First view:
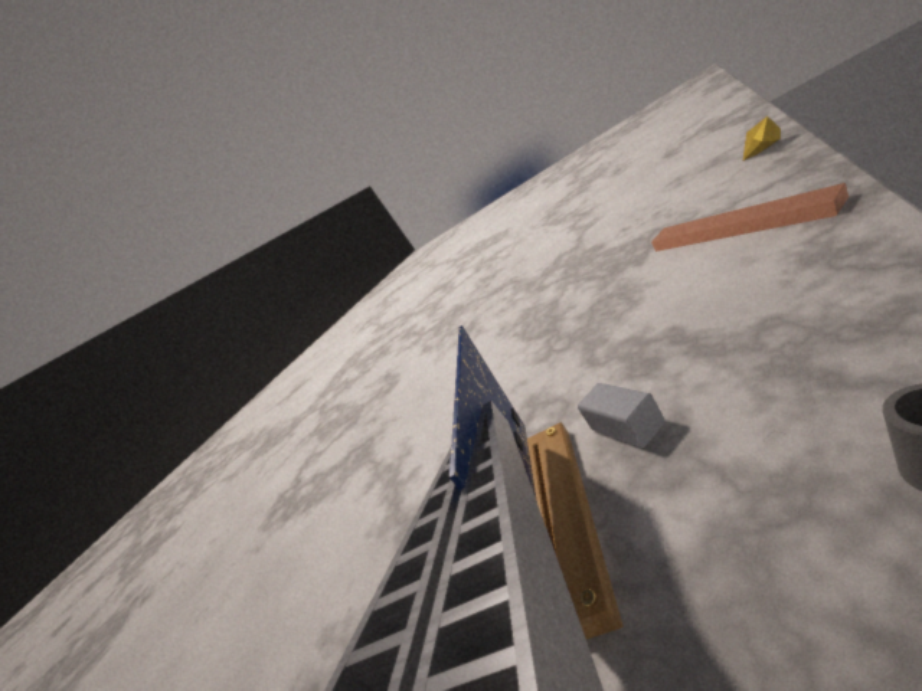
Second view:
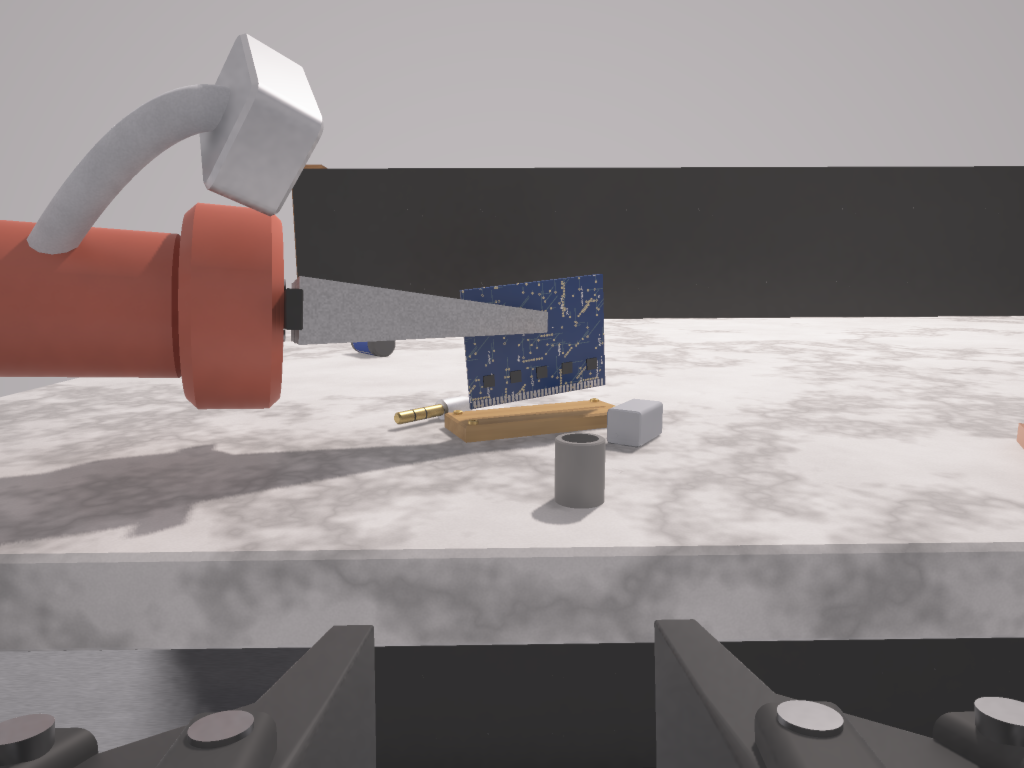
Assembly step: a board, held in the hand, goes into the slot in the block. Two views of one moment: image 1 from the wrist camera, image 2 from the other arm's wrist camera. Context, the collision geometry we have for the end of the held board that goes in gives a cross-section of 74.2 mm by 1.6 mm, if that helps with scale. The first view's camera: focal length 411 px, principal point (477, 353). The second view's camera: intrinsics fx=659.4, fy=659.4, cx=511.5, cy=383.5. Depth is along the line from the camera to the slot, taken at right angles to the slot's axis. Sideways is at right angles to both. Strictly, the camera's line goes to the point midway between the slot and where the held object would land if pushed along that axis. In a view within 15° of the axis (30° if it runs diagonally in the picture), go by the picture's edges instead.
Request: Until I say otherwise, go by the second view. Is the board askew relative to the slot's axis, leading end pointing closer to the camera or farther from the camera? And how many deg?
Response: 7 degrees farther
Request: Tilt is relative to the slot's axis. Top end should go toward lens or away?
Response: away
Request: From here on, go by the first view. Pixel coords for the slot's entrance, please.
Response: (545, 507)
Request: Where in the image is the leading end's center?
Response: (533, 493)
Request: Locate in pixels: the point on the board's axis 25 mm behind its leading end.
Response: (504, 450)
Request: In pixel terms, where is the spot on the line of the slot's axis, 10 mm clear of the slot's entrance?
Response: (531, 490)
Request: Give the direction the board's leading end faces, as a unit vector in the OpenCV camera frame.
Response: [0.47, 0.75, 0.47]
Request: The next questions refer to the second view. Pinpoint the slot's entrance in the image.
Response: (540, 412)
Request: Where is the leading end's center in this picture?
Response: (540, 396)
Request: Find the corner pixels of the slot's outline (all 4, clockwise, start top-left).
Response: (472, 418), (601, 406), (603, 407), (473, 419)
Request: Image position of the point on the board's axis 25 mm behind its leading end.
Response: (537, 348)
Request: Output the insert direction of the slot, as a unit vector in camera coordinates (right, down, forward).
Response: [0.01, 0.99, 0.17]
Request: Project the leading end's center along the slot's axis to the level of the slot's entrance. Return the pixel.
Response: (539, 412)
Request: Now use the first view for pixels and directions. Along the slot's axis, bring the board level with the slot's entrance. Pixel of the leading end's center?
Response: (544, 507)
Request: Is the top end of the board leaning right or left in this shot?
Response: Right.
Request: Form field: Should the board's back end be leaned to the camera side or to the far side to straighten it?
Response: The back end should be leaned 7° to the far side.
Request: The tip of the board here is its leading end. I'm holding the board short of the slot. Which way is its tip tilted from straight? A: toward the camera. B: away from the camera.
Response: B
